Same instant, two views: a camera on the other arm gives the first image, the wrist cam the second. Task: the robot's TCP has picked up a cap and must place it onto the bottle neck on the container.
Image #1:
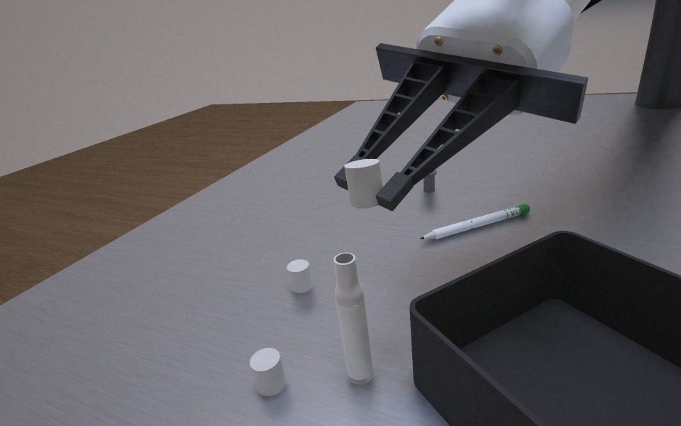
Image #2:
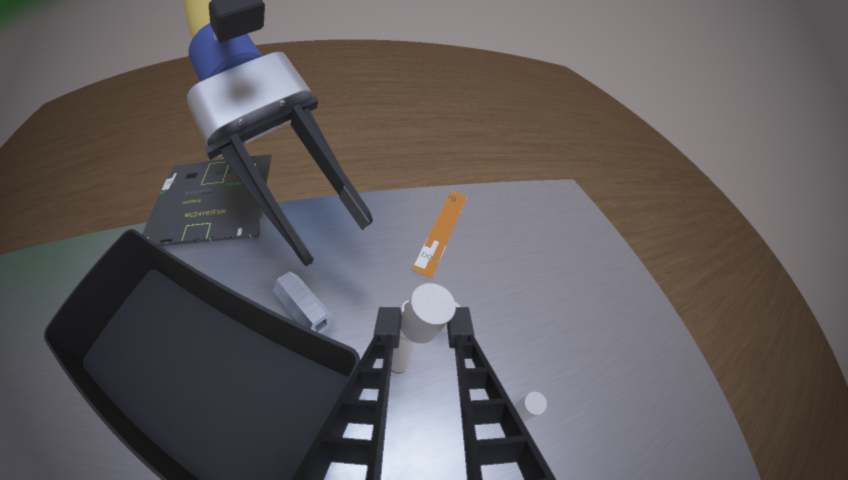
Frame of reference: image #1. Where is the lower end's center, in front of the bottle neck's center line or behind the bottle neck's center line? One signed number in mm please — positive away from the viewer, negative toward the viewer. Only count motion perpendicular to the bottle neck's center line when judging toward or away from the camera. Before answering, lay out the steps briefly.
Image #1: lower end at (367, 202), bottle neck at (344, 258)
Image #2: lower end at (419, 325), bottle neck at (412, 308)
Let g be the gap along the axis, d the offset away from image #1's camera, and s the offset to the right in image #1
s ≈ 14.1 mm
In image #1 it looks 24.9 mm out along the axis: 0.84 g + 0.54 d - 0.02 s = 24.9
In image #2 it looks 4.4 mm across the axis (right is positive): 0.84 d - 0.54 s = 4.4
Solving: g = 20.8 mm, d = 14.3 mm
Answer: 14.3
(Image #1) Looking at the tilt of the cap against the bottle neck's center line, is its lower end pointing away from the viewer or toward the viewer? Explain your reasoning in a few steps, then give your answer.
If it were straight, the cap would be seen about 65° from end-on
It's seen about 72° from end-on
Its top leans 72 - 65 = 7° away from the viewer, so its lower end points toward the viewer
Answer: Toward
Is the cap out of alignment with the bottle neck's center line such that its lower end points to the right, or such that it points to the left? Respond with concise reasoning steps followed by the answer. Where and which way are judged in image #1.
Lower end at (367, 202)
10 mm back along its center line: (364, 183)
If it were straight, that would be at (365, 183)
The difference has a component of 0.9 px to the left
At about 2.11 px/mm, that's 0.9 / 2.11 = 0.4 mm
Its top leans asin(0.4 / 10) = 2° that way, so its lower end points to the right
Answer: Right
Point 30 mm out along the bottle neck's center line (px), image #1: (336, 201)
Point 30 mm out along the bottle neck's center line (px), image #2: (421, 272)
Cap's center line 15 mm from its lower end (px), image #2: (430, 308)
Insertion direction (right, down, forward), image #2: [-0.16, 0.67, 0.72]
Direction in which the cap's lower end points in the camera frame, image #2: [-0.28, 0.61, 0.74]
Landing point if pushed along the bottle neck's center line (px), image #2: (412, 345)
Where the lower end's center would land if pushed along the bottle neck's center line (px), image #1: (371, 239)
